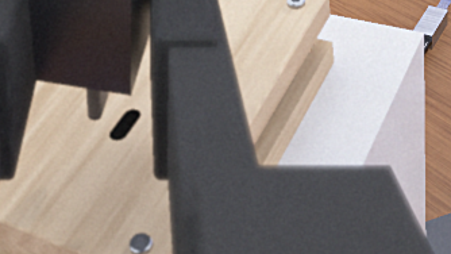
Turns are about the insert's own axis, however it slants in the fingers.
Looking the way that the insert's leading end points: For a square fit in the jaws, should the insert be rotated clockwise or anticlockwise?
Anticlockwise
